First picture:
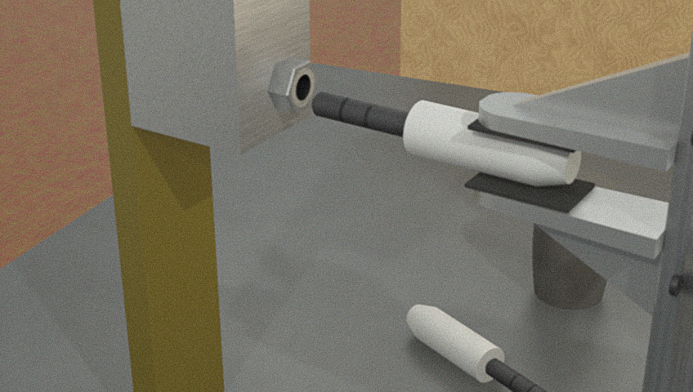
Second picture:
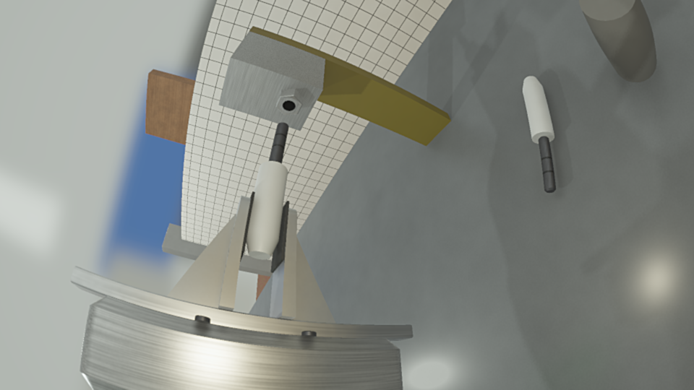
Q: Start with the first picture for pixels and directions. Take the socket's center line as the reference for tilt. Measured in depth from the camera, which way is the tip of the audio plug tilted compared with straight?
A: Away from the camera
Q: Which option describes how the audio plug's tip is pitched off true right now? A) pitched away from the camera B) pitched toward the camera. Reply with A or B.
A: A
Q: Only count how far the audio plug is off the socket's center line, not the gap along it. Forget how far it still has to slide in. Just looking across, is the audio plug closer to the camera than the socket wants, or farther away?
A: closer
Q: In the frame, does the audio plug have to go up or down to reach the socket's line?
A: It has to go up in the frame.
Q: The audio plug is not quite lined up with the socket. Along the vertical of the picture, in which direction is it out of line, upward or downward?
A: Downward
